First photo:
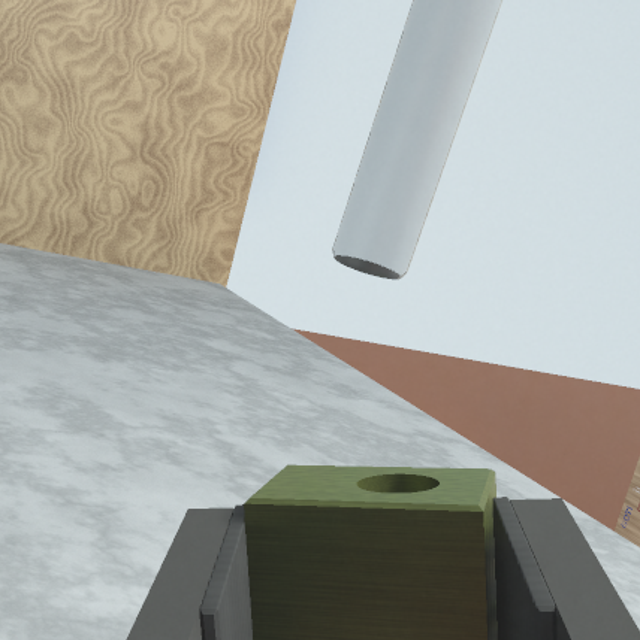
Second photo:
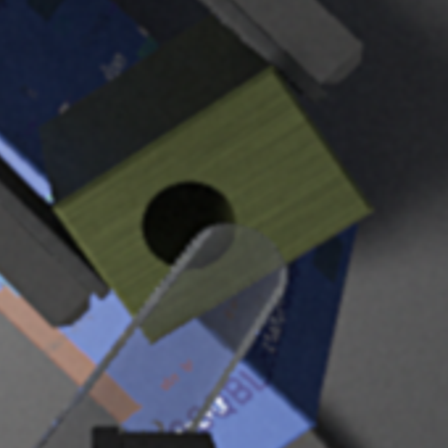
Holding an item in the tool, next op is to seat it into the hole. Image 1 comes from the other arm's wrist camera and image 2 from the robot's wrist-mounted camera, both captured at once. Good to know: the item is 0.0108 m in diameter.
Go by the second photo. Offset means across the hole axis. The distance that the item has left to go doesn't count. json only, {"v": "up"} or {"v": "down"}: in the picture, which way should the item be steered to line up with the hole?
{"v": "down"}
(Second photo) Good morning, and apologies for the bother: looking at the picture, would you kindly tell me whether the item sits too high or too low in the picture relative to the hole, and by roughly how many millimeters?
Too high, by 2.3 mm
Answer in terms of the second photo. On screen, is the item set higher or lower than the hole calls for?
higher
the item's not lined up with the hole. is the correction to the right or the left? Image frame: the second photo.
to the left
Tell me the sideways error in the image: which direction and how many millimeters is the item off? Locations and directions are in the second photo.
Right, 1.8 mm
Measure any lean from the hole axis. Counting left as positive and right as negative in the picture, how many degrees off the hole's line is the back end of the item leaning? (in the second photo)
20°
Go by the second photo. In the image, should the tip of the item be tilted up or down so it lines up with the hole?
down
